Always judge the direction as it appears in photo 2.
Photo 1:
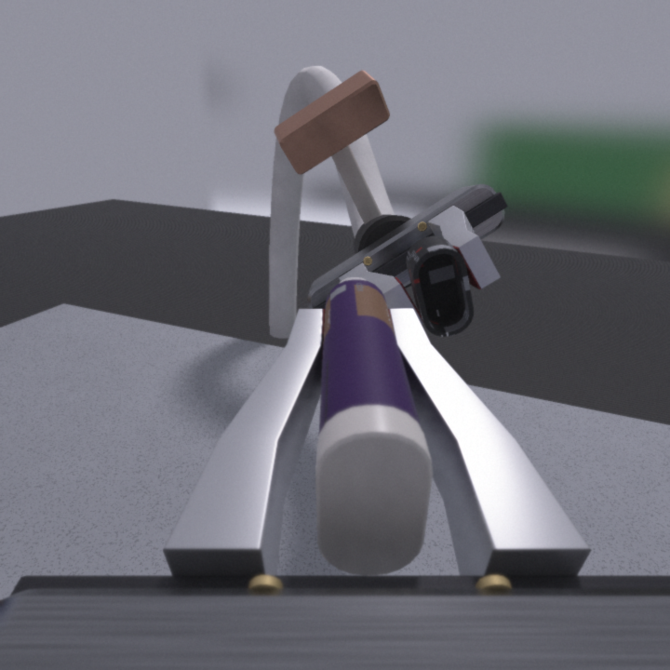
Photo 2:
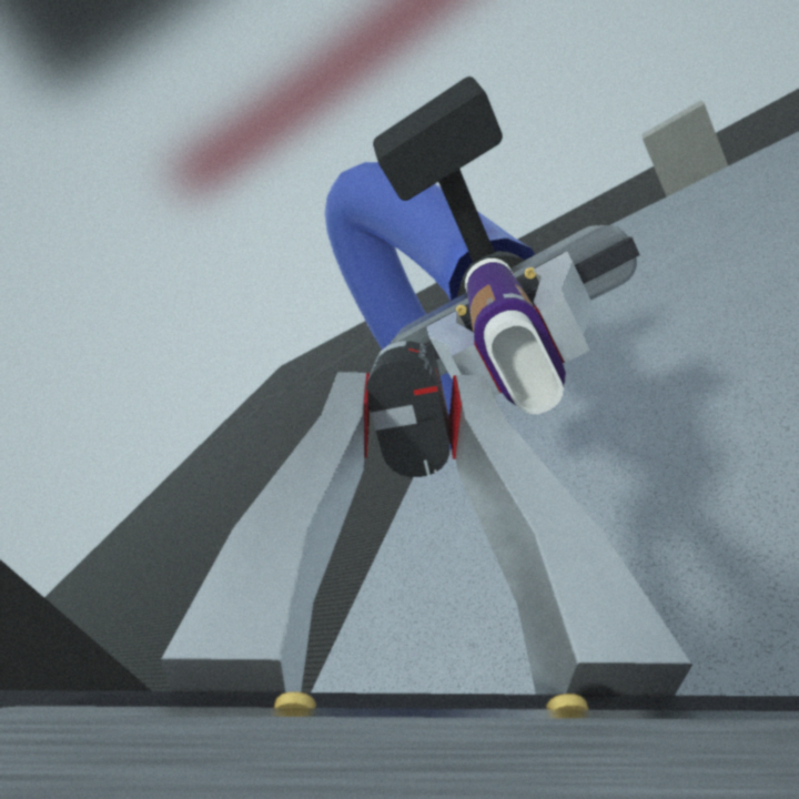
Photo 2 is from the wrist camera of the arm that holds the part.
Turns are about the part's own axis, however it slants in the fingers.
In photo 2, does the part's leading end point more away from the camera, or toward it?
Away

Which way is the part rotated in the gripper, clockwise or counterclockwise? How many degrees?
15° counterclockwise

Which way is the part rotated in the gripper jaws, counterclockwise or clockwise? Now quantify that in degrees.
15° counterclockwise
